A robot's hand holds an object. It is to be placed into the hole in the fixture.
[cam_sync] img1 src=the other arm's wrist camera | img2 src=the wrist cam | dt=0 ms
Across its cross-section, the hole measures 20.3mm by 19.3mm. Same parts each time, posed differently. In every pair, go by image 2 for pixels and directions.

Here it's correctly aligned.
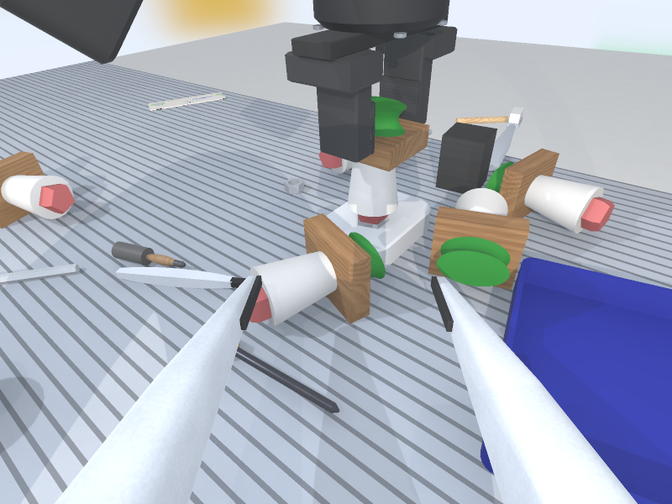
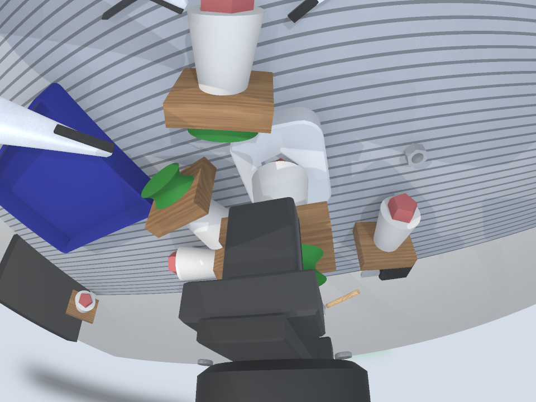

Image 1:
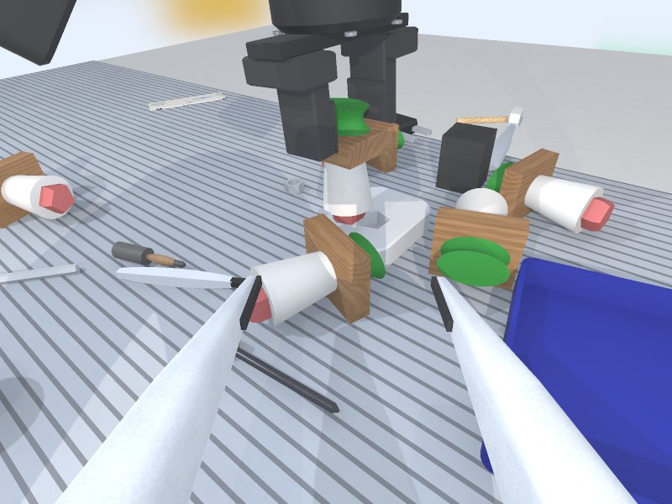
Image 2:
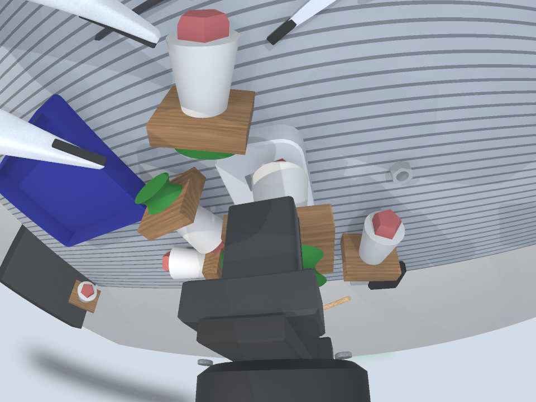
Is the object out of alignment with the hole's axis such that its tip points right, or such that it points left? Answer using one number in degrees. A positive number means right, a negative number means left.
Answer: -3.5

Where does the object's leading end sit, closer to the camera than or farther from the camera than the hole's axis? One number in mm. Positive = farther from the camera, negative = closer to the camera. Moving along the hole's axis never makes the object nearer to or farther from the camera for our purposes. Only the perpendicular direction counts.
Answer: -11
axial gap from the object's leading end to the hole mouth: 1 mm
